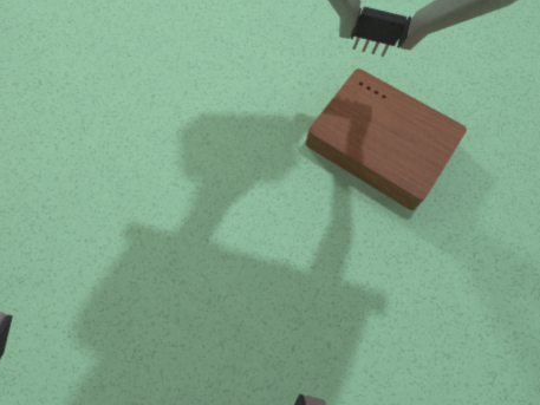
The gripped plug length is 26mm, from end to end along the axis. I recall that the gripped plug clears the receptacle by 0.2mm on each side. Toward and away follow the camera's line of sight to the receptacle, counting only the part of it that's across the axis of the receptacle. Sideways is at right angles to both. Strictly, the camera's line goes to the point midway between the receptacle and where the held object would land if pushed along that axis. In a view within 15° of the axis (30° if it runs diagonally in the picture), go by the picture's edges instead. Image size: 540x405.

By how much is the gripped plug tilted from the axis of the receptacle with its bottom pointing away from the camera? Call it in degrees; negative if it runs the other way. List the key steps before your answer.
Bottom at [368, 51]
20 mm back along its center line: [380, 24]
If it were straight, that would be at [378, 24]
The difference has a component of 0.7 px away from the camera
At about 1.49 px/mm, that's 0.7 / 1.49 = 0.5 mm
Its top leans asin(0.5 / 20) = 1° that way, so its bottom points toward the camera
=> -1

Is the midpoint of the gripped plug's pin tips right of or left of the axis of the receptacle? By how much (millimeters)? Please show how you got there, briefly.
Bottom at [368, 51], receptacle at [372, 90]
Gap along the axis ≈ 28.7 mm
Pushed straight in, it lands at [355, 85]
Its miss has a component of 18.1 px left
Scale that way ≈ 1.76 px/mm
Offset = 18.1 / 1.76 = 10.3 mm
=> left, 10.3 mm

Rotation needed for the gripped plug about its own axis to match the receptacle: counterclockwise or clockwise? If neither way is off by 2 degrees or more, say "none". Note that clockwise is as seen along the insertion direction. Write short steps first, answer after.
Across its bottom, its midline runs from [352, 48] to [383, 55]
Matched to the receptacle, that would run from [354, 44] to [381, 59]
So it's rolled about 21° counterclockwise
=> clockwise

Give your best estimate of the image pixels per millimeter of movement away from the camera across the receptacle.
1.4

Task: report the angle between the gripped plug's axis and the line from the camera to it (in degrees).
45 degrees
